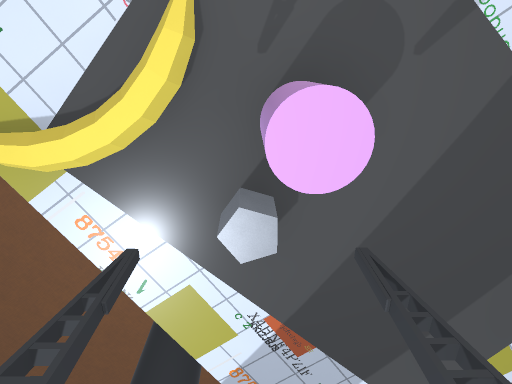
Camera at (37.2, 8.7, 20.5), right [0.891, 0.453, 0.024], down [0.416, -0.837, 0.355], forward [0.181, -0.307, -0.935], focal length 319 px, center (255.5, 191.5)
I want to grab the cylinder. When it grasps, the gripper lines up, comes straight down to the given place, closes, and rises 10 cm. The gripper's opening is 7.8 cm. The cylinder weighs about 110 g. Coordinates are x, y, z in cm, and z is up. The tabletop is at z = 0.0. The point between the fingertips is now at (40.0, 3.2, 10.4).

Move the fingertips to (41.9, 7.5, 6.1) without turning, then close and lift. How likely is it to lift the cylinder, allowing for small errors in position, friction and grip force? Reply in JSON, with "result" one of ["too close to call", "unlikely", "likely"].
{"result": "too close to call"}

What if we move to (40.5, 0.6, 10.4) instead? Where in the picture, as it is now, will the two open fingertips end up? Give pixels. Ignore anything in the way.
(129, 310) and (329, 308)

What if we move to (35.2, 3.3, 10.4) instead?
(1, 196) and (237, 196)

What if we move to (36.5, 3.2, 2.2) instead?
(126, 154) and (260, 155)

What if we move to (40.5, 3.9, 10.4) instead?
(161, 243) and (378, 242)
